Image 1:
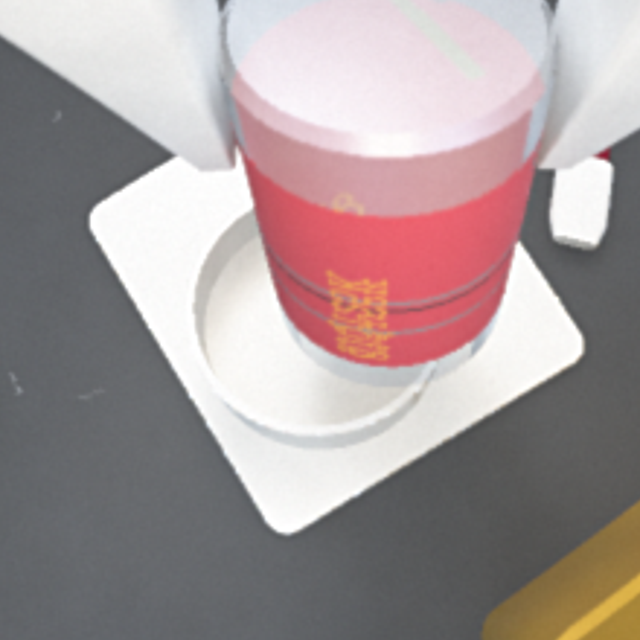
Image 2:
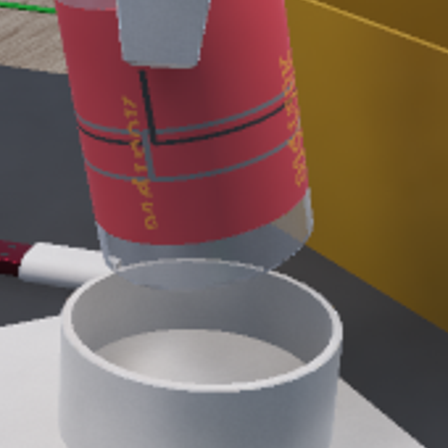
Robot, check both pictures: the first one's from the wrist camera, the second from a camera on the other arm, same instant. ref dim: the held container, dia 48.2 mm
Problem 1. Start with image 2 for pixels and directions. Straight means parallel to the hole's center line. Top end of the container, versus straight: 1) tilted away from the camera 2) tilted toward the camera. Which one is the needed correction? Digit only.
1
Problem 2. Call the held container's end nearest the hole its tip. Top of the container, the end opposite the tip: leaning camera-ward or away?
Camera-ward
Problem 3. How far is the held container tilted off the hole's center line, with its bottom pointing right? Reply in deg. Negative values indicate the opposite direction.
12
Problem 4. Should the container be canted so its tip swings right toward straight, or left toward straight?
Left
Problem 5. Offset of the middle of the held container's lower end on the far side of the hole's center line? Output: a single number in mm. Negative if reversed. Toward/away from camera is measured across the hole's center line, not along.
16.0
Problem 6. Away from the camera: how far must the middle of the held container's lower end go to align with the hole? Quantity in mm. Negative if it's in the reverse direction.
-16.0
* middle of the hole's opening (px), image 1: (317, 302)
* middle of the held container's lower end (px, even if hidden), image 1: (390, 288)
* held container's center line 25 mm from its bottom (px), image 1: (389, 224)
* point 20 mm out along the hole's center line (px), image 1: (313, 274)
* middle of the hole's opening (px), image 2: (202, 317)
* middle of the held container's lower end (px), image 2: (209, 242)
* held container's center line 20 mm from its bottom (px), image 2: (196, 161)
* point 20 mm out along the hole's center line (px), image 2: (208, 232)
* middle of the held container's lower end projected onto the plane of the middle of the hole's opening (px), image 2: (206, 285)
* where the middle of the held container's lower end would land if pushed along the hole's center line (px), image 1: (387, 303)
